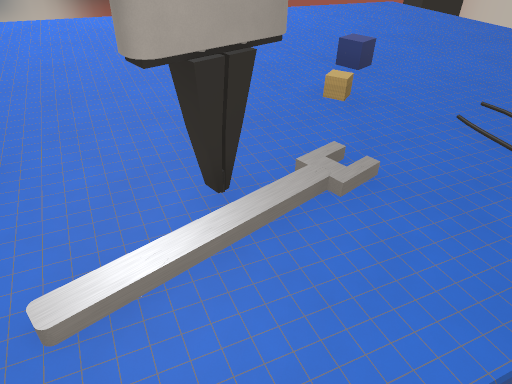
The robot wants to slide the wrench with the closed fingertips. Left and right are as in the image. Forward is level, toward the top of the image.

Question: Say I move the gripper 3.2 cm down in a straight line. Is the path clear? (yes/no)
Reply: no
